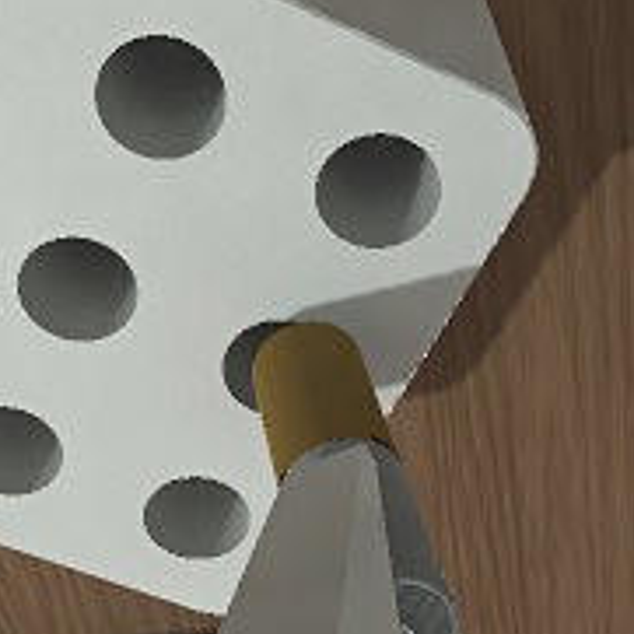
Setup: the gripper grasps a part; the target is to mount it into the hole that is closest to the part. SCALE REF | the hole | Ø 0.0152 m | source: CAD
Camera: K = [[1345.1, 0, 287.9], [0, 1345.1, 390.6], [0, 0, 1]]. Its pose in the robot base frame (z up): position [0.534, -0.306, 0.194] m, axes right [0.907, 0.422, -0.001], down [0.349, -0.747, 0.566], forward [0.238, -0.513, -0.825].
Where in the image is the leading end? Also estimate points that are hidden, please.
(306, 368)
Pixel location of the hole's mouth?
(280, 369)
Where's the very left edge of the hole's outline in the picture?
(222, 369)
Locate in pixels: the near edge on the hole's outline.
(279, 319)
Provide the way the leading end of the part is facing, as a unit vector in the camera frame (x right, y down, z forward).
[-0.15, -0.54, 0.83]
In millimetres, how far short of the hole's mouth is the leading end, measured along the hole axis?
2.6 mm
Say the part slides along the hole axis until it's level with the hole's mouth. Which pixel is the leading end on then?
(306, 357)
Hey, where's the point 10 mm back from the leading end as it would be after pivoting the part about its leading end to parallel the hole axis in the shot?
(307, 413)
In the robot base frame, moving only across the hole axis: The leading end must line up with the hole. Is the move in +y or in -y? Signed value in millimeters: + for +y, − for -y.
-3.2
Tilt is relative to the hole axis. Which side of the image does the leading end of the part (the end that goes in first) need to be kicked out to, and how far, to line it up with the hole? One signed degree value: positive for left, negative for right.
-8.4°
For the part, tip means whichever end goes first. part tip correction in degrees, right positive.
8.4
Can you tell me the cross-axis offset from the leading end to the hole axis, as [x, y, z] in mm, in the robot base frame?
[-2.3, -3.2, 0.0]
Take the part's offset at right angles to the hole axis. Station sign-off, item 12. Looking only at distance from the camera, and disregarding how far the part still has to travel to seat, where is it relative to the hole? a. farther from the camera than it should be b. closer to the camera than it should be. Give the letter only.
b
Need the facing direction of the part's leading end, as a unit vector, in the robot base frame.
[-0.12, -0.09, -0.99]
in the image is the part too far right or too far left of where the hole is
too far right
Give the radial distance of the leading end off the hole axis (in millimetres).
3.9
